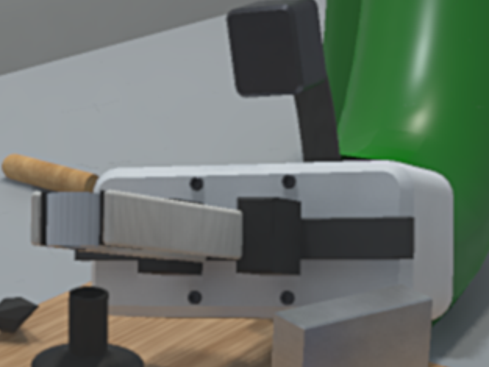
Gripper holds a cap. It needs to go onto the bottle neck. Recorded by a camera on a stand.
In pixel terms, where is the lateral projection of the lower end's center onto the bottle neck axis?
(89, 245)
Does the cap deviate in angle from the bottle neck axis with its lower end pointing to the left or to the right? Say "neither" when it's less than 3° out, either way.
neither
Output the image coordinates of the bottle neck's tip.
(88, 292)
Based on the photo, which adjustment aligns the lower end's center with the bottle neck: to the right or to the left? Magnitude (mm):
3 mm right
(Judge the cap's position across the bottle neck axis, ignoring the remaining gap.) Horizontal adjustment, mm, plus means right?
3 mm
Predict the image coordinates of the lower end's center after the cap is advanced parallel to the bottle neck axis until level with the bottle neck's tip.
(79, 293)
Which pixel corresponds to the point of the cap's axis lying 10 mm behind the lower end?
(80, 211)
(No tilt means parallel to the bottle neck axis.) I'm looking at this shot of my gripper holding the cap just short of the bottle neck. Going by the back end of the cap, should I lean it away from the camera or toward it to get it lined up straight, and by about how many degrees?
Toward the camera, 21.9°
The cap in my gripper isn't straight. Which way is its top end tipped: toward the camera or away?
Away from the camera.
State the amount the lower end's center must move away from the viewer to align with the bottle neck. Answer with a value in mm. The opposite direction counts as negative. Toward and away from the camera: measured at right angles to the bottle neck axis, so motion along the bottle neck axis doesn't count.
1
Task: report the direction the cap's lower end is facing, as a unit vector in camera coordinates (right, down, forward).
[-0.01, 1.00, -0.06]
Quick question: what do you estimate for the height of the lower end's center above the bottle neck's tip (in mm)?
14
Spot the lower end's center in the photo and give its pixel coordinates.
(79, 246)
